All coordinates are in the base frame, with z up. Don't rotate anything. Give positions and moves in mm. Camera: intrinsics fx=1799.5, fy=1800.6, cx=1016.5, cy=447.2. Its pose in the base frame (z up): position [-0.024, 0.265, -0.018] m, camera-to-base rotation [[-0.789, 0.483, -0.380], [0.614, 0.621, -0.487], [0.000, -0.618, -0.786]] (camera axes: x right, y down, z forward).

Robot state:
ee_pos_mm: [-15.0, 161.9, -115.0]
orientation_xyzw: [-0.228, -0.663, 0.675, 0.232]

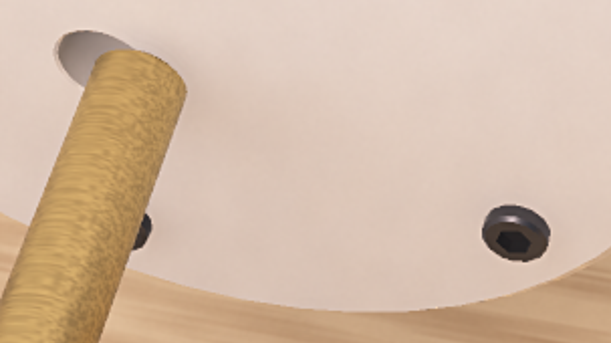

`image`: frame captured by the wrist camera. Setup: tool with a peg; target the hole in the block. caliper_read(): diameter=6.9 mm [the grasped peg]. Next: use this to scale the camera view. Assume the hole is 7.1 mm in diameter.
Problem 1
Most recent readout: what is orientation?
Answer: [-0.228, -0.663, 0.675, 0.232]
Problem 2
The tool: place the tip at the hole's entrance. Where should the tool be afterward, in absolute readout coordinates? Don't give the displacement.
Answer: [-12.8, 159.5, -114.9]
